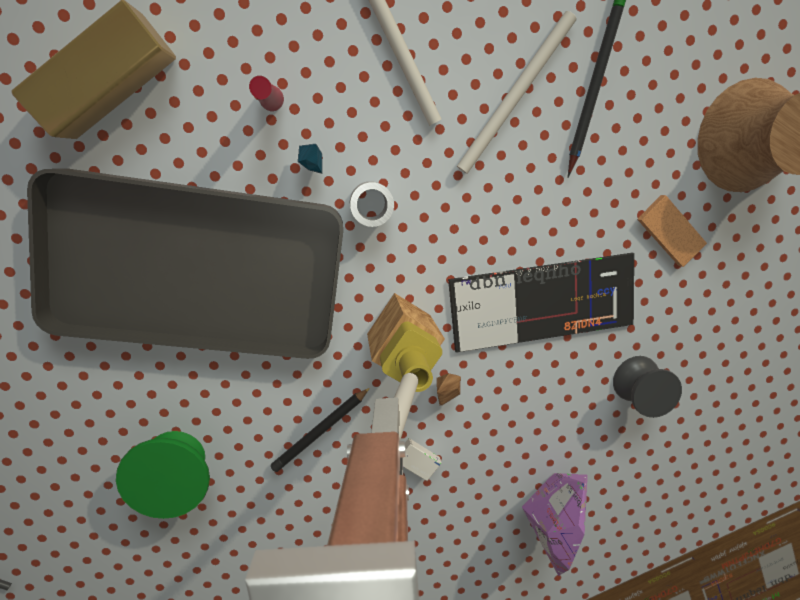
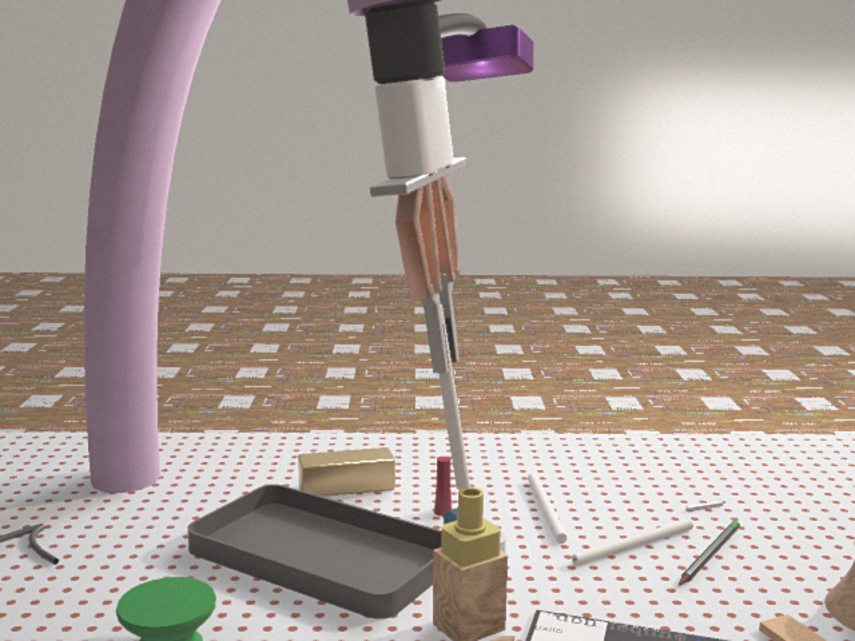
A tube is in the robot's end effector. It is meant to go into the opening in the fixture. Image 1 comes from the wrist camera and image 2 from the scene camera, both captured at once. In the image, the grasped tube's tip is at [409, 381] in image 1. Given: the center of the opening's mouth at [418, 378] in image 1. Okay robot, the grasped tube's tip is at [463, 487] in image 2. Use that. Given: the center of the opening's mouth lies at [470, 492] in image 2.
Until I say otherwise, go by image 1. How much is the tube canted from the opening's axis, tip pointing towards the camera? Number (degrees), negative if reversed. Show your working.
Tip at [409, 381]
30 mm back along its center line: [403, 397]
If it were straight, that would be at [417, 405]
The difference has a component of 11.0 px closer to the camera
At about 1.77 px/mm, that's 11.0 / 1.77 = 6.2 mm
Its back end leans asin(6.2 / 30) = 12° that way, so its tip points farther from the camera
Final answer: -12
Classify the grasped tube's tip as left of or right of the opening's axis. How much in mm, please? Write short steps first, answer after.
Tip at [409, 381], opening at [418, 378]
Gap along the axis ≈ 2.3 mm
Pushed straight in, it lands at [409, 379]
Its miss has a component of 8.7 px left
Scale that way ≈ 1.75 px/mm
Offset = 8.7 / 1.75 = 5.0 mm
Final answer: 5.0 mm left
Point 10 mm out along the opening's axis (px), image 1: [421, 385]
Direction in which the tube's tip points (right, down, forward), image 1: [0.12, -0.13, 0.98]
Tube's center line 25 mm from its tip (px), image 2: [457, 450]
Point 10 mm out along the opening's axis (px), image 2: [471, 478]
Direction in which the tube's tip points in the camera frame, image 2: [0.16, 0.99, 0.03]
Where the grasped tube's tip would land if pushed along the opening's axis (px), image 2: [463, 490]
